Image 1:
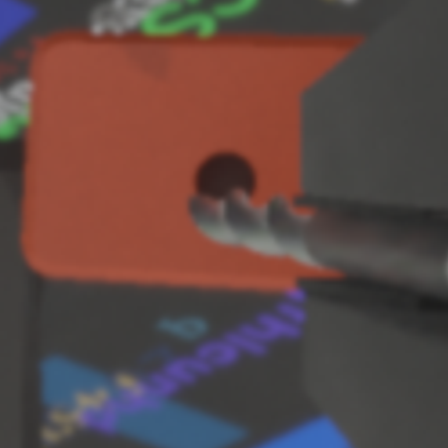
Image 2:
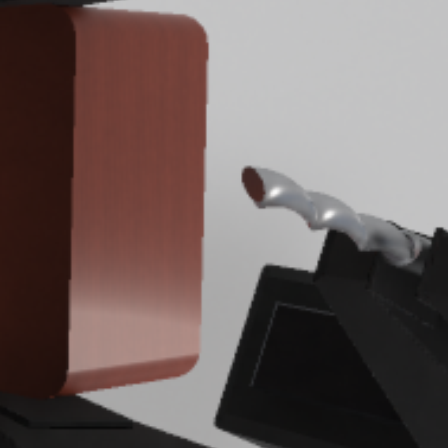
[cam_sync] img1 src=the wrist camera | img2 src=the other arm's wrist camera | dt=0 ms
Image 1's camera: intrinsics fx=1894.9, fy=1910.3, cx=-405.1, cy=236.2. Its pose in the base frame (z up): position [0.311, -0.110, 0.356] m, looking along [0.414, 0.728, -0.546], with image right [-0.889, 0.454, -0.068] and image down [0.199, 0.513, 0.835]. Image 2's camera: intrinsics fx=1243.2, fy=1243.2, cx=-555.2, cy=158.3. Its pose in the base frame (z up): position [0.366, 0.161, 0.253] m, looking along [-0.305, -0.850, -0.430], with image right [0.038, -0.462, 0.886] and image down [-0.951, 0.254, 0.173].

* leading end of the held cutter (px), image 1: [210, 212]
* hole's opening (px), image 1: [225, 181]
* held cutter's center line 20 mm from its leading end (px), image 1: [289, 227]
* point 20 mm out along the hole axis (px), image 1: [224, 181]
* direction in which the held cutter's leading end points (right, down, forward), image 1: [0.06, -0.06, 1.00]
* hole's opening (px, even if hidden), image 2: [113, 196]
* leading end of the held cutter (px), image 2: [253, 183]
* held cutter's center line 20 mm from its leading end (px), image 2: [355, 228]
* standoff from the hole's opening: 19.4 mm
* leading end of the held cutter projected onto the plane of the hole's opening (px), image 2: [138, 188]
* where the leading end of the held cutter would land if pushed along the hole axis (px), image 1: [212, 208]

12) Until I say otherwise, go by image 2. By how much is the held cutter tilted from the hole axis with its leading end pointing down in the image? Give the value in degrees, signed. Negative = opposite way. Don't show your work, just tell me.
-15

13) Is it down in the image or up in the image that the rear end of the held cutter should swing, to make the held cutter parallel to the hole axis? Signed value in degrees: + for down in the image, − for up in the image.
-15

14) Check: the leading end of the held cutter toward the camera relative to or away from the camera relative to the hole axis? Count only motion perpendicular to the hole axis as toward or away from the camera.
toward

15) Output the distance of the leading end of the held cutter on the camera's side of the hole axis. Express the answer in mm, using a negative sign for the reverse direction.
2.5
